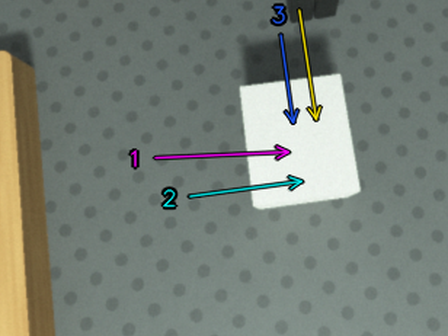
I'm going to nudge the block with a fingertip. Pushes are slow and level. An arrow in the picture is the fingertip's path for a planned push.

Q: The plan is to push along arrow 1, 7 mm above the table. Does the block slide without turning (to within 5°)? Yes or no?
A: Yes
